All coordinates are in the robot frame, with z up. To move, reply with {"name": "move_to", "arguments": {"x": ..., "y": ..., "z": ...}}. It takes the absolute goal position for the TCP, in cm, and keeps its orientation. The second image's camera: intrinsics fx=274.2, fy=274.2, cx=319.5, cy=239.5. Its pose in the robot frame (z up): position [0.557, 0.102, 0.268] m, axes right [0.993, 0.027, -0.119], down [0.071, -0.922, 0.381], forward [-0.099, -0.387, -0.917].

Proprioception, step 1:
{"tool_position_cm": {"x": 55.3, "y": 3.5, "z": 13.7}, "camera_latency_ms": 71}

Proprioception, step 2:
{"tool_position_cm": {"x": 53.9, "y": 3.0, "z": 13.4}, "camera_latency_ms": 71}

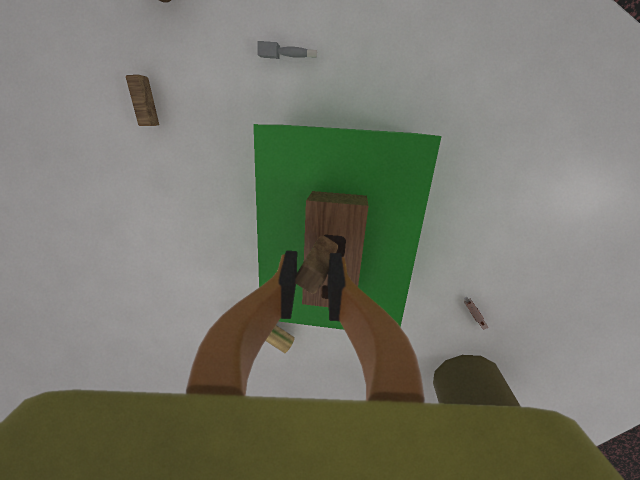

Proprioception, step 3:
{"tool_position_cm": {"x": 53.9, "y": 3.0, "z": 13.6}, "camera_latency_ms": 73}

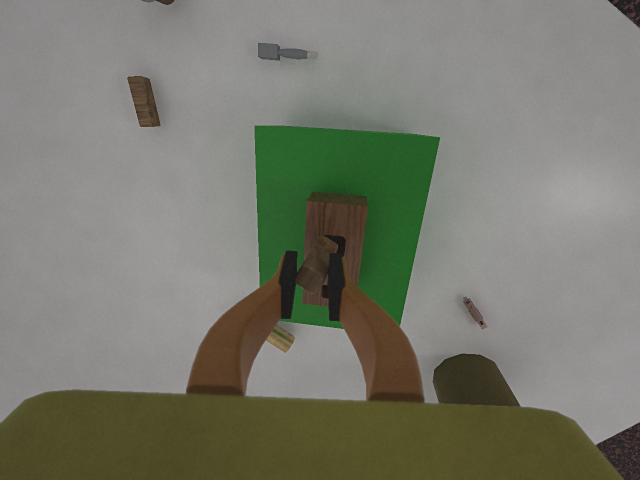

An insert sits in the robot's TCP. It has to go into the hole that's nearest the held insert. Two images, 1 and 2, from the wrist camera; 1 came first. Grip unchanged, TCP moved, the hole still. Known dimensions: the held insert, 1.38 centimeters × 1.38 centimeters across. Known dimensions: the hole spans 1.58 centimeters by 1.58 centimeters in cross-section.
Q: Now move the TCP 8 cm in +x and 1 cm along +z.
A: {"name": "move_to", "arguments": {"x": 61.9, "y": 3.0, "z": 14.6}}
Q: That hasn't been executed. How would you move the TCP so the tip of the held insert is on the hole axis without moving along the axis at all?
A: {"name": "move_to", "arguments": {"x": 54.4, "y": 3.0, "z": 13.6}}
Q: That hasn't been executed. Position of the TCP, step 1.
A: {"x": 55.3, "y": 3.5, "z": 13.7}
